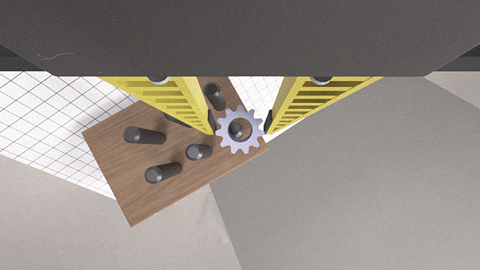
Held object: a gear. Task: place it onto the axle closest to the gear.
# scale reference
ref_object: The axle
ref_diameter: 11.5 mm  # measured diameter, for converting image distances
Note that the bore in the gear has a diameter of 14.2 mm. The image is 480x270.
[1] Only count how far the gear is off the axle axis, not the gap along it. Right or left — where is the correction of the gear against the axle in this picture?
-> Left
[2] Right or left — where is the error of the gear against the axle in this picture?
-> Right
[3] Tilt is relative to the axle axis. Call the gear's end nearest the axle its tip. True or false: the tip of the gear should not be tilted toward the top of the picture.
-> True
